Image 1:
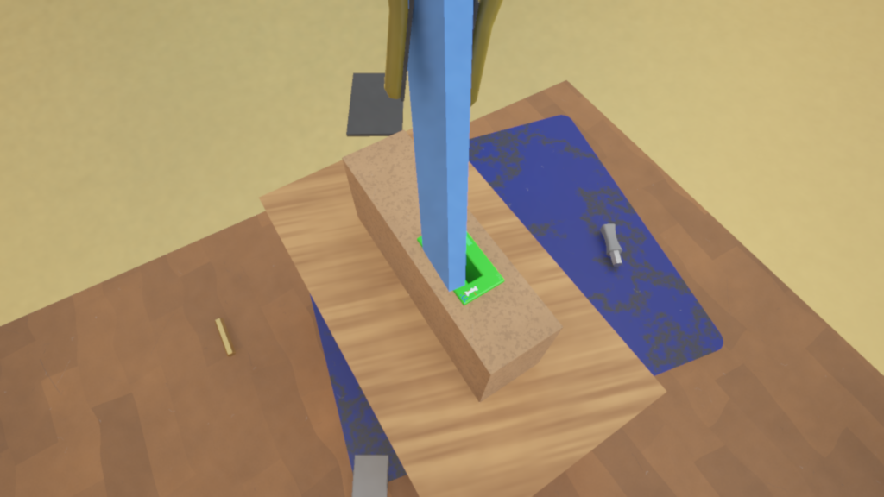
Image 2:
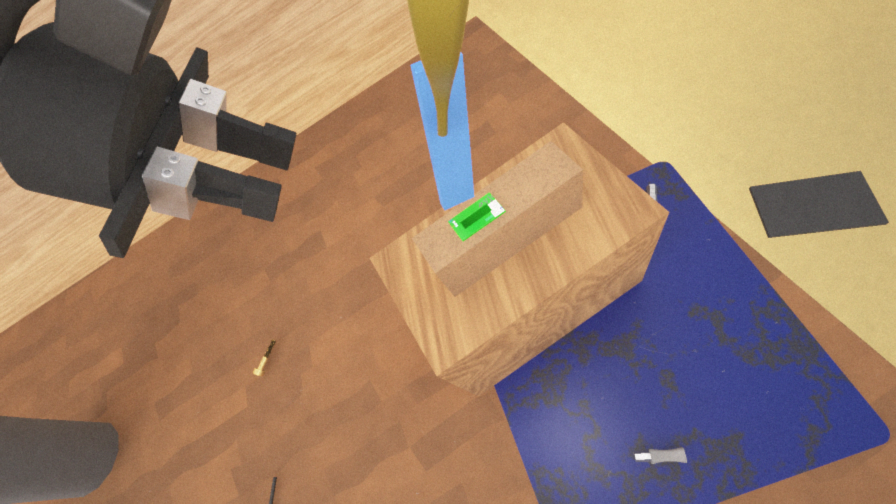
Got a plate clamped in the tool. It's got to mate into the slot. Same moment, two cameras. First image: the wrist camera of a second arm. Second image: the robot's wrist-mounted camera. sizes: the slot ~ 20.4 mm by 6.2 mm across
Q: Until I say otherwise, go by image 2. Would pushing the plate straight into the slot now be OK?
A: No. Swing the plate's rear end 10 degrees left, pivoting on its bottom. Twist it 6 degrees counterclockwise, as seen from its rear end. Shift the plate 6 mm right and 9 mm closer to the camera. Then slide it straight in.
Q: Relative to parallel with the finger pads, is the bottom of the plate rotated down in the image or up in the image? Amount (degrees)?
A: 10 degrees down
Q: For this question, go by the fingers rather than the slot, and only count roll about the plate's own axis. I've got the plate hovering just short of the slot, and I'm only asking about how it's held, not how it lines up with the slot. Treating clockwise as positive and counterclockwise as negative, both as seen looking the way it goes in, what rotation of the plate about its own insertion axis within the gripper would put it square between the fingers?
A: 26°
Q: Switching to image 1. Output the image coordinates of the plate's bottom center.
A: (443, 267)
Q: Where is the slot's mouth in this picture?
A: (459, 258)
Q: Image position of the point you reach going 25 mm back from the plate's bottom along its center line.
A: (441, 215)
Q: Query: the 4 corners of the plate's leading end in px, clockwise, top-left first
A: (422, 250), (437, 244), (464, 285), (449, 292)
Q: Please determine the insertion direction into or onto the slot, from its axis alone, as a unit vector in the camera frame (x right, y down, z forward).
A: [-0.01, 0.50, 0.87]
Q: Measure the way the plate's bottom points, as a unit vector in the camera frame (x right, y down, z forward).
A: [0.02, 0.64, 0.77]
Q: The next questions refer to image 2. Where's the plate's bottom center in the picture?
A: (457, 200)
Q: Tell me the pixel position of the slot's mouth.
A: (476, 215)
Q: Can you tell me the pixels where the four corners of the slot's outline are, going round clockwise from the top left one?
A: (459, 221), (486, 203), (492, 209), (465, 228)
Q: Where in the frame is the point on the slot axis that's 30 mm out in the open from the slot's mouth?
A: (464, 189)
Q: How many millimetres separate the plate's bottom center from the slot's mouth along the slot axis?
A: 10 mm
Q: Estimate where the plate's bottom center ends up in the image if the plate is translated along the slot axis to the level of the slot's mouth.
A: (461, 209)
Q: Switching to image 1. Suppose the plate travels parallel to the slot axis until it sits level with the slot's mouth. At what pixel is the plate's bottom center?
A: (442, 280)
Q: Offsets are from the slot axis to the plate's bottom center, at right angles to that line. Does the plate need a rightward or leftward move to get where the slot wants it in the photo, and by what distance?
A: Rightward, 6 mm
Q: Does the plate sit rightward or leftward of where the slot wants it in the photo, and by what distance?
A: Leftward, 6 mm
